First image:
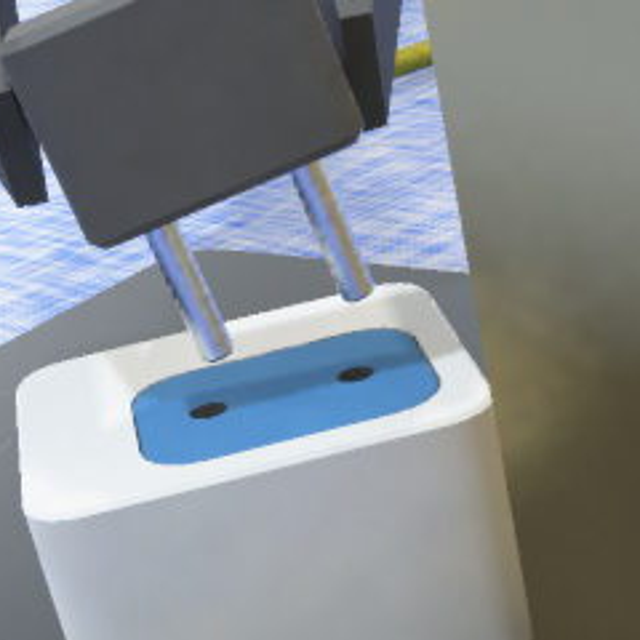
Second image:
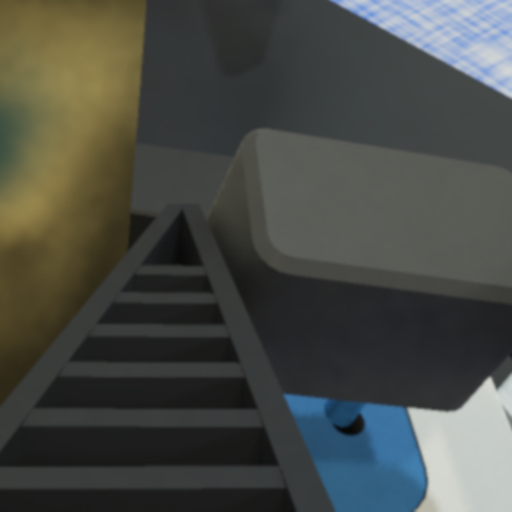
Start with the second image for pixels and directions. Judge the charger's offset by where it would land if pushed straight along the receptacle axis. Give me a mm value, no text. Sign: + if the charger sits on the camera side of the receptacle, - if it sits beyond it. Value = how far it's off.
3

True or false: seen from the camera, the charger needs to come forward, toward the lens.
False

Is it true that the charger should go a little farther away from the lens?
Yes

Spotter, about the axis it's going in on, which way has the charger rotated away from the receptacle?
Clockwise

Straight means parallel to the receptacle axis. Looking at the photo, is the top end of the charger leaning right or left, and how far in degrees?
Right, 11.7°

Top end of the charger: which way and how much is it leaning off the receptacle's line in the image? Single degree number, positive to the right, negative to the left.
11.7°

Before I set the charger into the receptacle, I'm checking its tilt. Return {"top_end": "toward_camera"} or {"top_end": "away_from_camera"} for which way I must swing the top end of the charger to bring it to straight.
{"top_end": "away_from_camera"}

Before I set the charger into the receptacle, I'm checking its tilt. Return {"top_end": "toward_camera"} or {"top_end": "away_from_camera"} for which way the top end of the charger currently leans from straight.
{"top_end": "toward_camera"}

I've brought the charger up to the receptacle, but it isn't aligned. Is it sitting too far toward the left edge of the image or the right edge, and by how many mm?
The left edge, 2 mm
